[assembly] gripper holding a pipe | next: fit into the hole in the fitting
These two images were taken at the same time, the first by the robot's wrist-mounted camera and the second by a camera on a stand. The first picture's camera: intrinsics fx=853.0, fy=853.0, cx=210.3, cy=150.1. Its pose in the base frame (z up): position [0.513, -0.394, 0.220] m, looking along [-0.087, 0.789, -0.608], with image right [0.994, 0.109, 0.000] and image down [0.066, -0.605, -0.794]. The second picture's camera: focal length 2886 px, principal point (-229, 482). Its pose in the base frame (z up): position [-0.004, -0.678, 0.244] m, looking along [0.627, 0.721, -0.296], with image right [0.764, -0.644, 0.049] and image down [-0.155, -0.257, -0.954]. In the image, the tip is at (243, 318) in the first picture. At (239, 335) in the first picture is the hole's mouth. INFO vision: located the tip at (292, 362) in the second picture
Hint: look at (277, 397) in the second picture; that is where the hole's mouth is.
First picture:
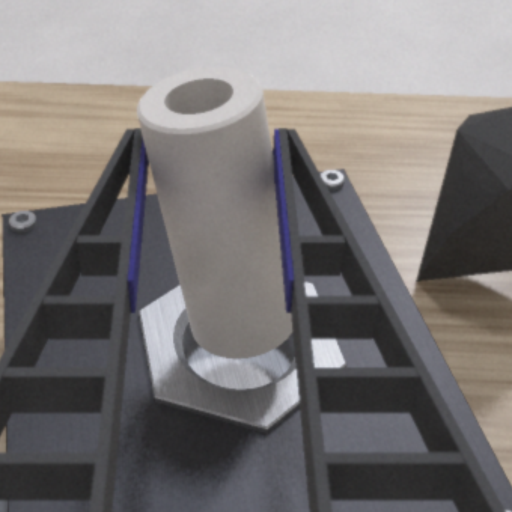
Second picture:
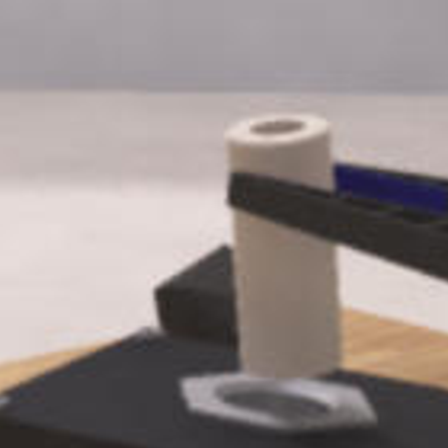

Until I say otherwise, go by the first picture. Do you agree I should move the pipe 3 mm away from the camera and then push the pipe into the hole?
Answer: Not yet. Tilt the pipe's top 10 degrees right and 4 degrees toward the camera, pivoting on its tip. Then make that move, and slide it straight in.
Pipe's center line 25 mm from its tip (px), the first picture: (225, 228)
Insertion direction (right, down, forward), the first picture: [0.00, 0.79, 0.61]
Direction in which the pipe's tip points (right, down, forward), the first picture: [0.17, 0.83, 0.54]
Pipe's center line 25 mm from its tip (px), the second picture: (285, 259)
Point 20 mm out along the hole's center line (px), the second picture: (285, 313)
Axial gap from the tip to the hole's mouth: 9 mm
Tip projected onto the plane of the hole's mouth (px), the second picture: (288, 399)
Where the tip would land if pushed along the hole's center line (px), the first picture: (242, 344)
